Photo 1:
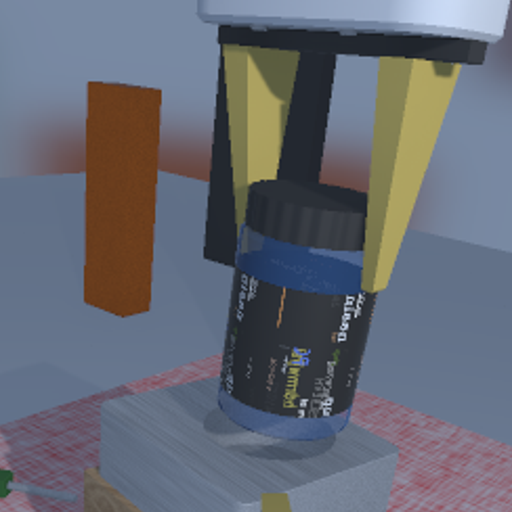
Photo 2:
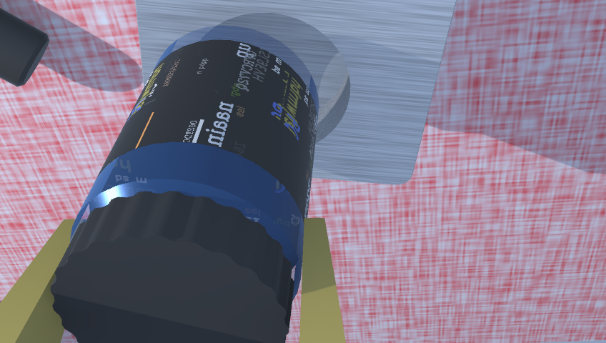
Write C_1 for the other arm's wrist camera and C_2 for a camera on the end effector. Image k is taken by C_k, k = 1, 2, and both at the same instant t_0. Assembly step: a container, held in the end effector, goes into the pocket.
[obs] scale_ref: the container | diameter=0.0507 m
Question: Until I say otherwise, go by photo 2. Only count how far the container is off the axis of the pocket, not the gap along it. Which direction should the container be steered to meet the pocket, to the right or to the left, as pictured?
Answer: It should be steered to the right.
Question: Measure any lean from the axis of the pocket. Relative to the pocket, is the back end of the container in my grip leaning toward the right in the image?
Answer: No
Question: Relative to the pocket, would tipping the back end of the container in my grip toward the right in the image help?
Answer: Yes
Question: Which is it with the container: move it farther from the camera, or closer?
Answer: Move it farther from the camera, 2.0 mm.
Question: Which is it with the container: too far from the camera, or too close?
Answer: Too close to the camera, 2.0 mm.
